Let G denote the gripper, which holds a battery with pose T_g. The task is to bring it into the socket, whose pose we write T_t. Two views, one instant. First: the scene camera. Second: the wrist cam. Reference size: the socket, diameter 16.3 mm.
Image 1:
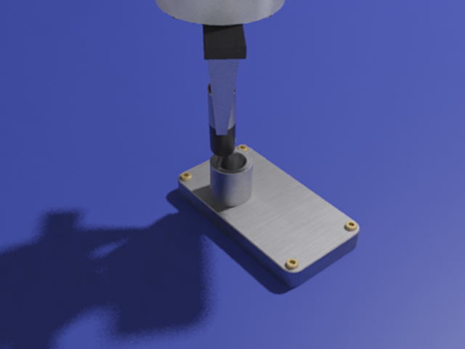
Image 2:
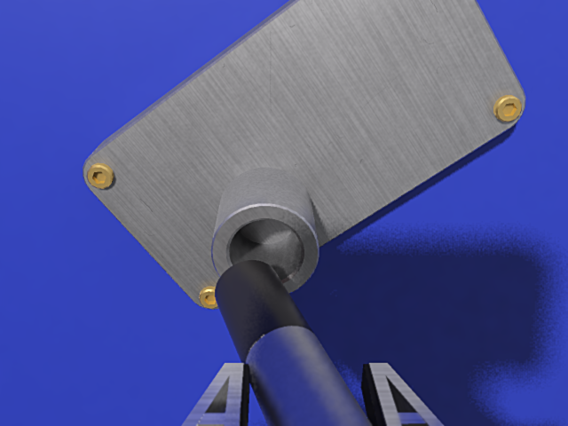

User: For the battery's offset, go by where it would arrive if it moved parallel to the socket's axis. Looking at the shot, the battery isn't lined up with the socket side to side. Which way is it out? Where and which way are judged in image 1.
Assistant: Left
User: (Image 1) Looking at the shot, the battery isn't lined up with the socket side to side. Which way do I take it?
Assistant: Right
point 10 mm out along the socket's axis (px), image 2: [264, 276]
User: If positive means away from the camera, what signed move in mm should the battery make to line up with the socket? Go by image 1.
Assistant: -4 mm
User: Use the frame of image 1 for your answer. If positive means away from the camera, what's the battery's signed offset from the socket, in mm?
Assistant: +4 mm
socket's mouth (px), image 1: [231, 160]
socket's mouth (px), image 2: [265, 253]
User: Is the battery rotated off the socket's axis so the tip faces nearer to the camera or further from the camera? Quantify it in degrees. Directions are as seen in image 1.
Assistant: further, 18 degrees
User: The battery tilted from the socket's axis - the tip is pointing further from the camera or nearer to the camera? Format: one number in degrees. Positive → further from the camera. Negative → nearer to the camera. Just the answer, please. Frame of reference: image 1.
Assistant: 18
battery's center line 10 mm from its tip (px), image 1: [222, 136]
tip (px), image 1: [222, 146]
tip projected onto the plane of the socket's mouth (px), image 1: [222, 156]
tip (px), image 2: [246, 287]
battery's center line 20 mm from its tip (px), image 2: [275, 344]
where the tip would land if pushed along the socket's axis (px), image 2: [247, 271]
